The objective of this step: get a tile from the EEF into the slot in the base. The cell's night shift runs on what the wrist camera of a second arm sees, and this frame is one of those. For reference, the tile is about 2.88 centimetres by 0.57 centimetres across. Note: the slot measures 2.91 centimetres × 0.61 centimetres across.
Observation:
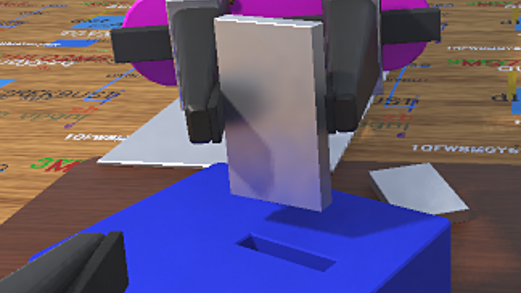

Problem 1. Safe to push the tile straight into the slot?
No. Roll the tile 7° clockwise, as seen from its upper end. Move the tile 11.2 mm closer to the camera. Then slide it straight in.
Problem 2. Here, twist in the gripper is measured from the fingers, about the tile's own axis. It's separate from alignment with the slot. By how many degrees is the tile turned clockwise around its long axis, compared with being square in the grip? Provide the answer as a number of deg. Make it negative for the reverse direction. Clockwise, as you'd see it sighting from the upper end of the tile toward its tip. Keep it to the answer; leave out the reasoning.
+31
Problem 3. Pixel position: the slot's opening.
x=285, y=251
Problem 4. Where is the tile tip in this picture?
x=280, y=199
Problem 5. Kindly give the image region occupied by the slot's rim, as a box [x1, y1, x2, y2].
[236, 233, 337, 270]
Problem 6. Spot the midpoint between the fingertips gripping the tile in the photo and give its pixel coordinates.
x=272, y=120
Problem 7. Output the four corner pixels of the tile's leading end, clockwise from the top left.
x=230, y=194, x=242, y=186, x=332, y=203, x=321, y=212
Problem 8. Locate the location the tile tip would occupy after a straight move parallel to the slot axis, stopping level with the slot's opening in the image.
x=283, y=231
